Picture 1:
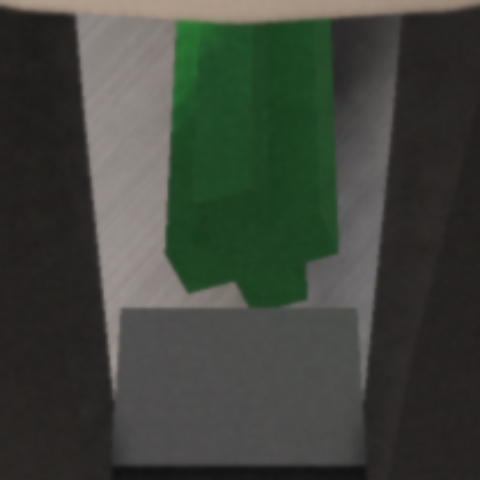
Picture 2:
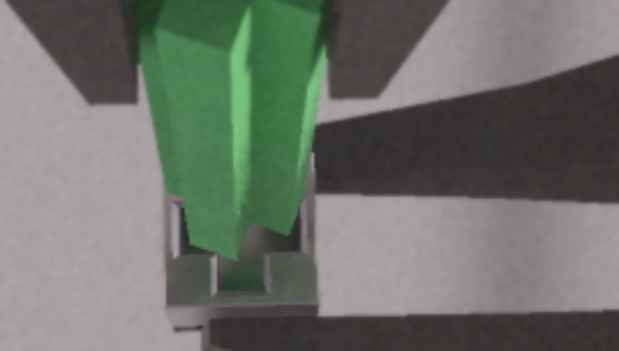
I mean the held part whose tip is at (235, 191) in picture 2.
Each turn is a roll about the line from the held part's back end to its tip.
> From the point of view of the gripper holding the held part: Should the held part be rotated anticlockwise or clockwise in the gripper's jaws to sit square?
anticlockwise

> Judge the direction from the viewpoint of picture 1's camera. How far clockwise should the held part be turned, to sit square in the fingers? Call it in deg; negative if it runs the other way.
21.2

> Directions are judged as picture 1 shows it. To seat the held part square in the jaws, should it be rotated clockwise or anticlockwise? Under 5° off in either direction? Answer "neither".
clockwise

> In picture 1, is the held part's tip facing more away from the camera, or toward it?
toward
